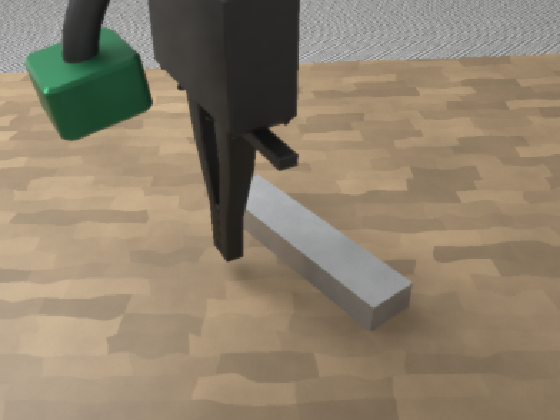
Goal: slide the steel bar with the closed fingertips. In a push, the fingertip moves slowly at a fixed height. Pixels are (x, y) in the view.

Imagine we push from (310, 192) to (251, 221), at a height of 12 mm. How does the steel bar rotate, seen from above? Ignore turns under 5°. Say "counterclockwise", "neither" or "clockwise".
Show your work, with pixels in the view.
In the view, it goes mostly left.
The center of mass is at (307, 243). Projected to the push's height, it's at (307, 238).
The push's line passes above the center of mass.
Pushing left, above the center of mass, turns it counterclockwise.
Answer: counterclockwise
